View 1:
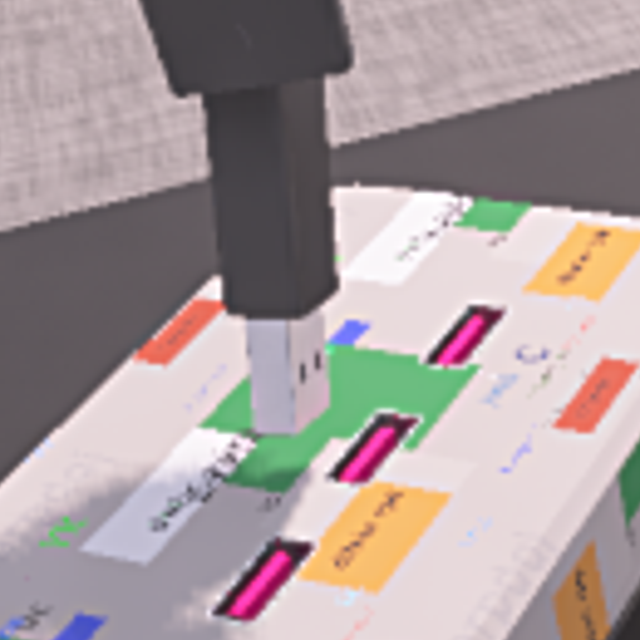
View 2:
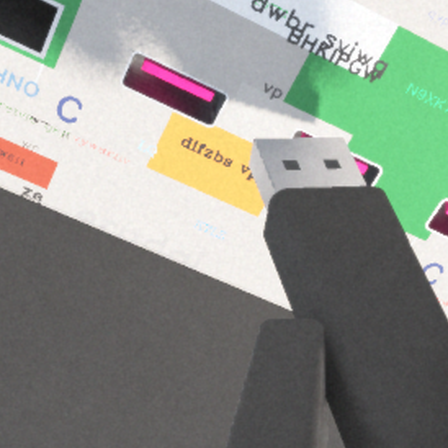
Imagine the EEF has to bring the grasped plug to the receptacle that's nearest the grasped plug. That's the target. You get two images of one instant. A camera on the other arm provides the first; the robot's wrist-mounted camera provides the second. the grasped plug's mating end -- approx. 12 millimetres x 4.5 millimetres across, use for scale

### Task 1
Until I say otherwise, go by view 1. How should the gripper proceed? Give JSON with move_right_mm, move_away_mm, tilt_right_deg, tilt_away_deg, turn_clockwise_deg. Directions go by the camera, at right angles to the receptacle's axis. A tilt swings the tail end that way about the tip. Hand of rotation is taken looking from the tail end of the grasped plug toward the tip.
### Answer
{"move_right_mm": 7.1, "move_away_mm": 2.7, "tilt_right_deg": -12, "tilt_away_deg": -17, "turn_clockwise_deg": 17}

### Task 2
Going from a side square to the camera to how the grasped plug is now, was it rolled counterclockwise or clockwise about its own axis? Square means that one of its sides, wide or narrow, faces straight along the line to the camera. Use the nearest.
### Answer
Clockwise

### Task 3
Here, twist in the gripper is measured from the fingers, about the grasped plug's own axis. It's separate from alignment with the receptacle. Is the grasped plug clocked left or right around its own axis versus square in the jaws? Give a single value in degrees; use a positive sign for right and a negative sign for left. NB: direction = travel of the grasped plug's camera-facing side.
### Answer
-13
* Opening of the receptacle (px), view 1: [372, 448]
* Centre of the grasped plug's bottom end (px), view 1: [293, 420]
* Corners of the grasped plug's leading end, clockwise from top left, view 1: [253, 435], [289, 404], [331, 405], [297, 437]
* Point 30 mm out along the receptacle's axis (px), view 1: [301, 197]
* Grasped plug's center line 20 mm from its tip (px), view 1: [276, 223]
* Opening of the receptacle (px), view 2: [331, 163]
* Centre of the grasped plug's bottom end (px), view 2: [296, 151]
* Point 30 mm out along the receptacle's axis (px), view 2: [321, 299]
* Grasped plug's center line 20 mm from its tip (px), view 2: [342, 256]
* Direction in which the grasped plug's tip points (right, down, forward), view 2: [-0.32, -0.73, 0.61]
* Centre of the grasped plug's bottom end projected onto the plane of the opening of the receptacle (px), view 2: [299, 120]
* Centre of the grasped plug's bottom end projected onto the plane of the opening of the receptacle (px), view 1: [312, 479]

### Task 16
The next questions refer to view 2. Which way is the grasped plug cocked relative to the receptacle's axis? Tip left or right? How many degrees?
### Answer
20° left

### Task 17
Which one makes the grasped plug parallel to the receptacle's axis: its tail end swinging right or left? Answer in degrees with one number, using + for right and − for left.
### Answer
-20
